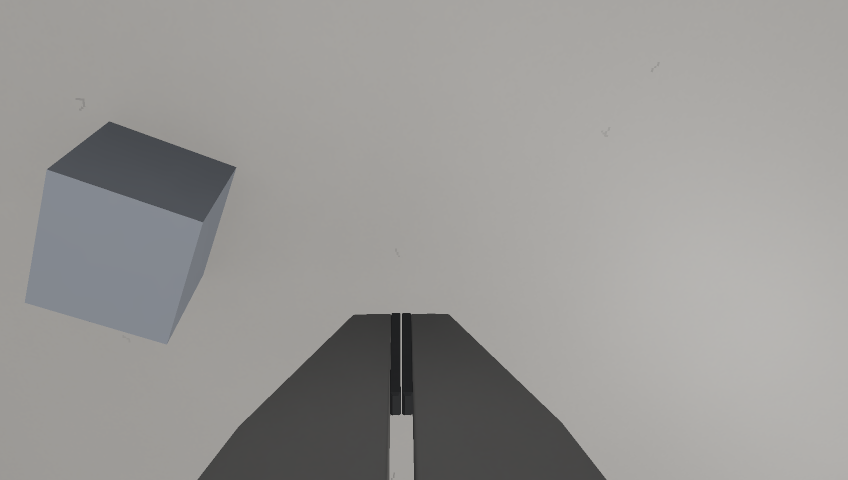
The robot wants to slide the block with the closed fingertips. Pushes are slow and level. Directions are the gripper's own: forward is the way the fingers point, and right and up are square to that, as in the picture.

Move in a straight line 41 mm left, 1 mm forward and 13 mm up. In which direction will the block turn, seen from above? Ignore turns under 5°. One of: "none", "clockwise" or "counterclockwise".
clockwise
